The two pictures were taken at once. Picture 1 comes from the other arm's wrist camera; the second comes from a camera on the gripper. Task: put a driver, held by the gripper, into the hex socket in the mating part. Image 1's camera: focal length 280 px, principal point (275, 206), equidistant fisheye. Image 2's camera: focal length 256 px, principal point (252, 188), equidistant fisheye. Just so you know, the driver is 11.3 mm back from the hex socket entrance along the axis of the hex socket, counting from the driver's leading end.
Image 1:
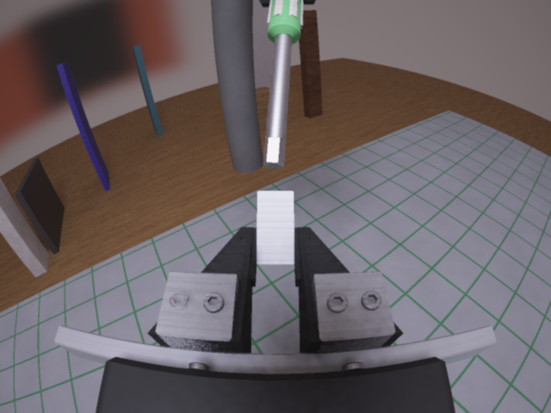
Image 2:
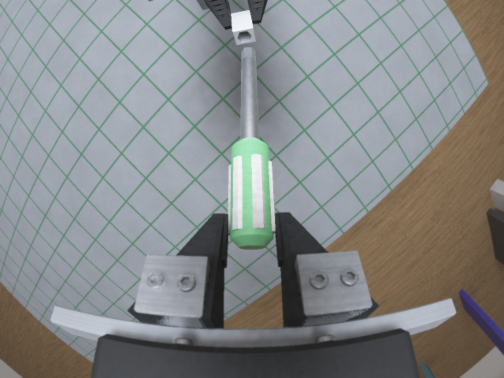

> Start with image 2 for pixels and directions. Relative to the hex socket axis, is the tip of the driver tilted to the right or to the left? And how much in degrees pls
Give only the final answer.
4 degrees right
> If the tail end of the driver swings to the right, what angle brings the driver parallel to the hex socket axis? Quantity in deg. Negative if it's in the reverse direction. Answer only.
4
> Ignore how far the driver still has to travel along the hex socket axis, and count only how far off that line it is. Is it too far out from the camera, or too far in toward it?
Too far out from the camera, 3 mm.
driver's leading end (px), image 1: (273, 166)
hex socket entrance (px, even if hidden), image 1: (275, 194)
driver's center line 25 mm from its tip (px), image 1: (277, 107)
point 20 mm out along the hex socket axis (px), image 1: (275, 140)
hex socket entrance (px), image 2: (244, 36)
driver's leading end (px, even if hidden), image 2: (248, 51)
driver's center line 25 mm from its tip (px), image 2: (248, 80)
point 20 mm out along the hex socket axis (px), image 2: (247, 56)
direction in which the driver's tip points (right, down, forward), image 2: [-0.02, -0.92, 0.39]
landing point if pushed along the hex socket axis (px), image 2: (246, 41)
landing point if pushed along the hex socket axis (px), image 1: (273, 196)
